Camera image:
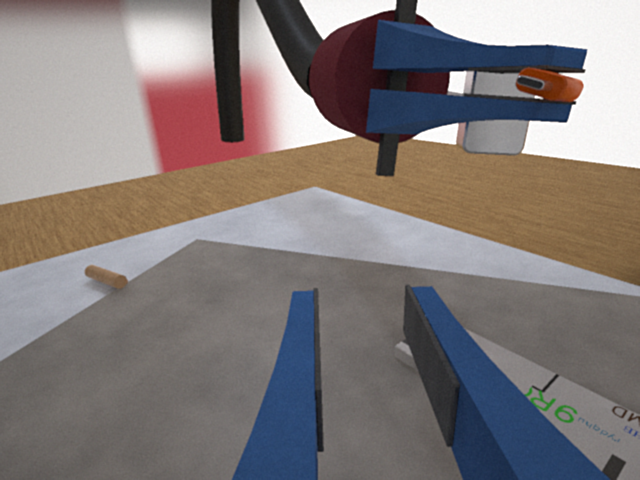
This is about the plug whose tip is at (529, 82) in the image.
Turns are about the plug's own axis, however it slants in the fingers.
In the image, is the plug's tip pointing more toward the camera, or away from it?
toward
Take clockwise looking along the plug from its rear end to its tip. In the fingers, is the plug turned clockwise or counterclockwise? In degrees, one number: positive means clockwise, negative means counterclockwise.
-12
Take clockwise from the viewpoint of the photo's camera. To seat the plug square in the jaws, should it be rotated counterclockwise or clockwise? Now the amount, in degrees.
counterclockwise, 12°
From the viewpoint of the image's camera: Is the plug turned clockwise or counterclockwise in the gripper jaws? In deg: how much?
clockwise, 12°
